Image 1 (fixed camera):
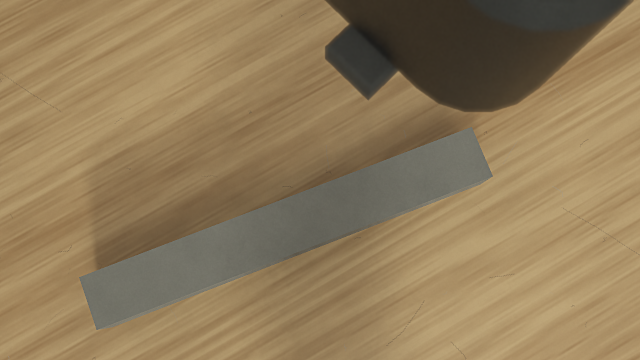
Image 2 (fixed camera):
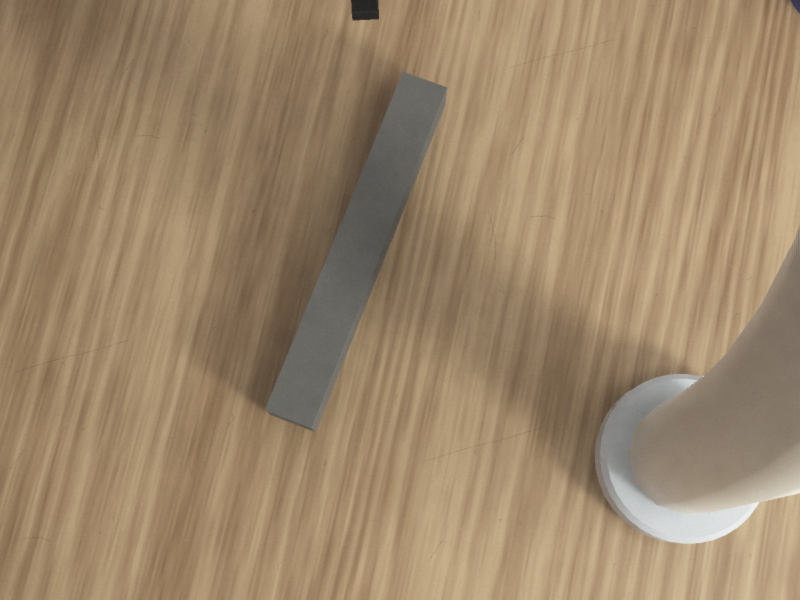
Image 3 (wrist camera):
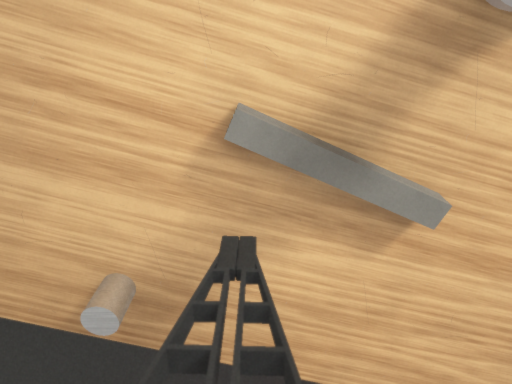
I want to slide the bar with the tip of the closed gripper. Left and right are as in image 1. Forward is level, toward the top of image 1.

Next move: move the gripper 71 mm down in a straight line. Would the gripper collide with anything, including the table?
No.
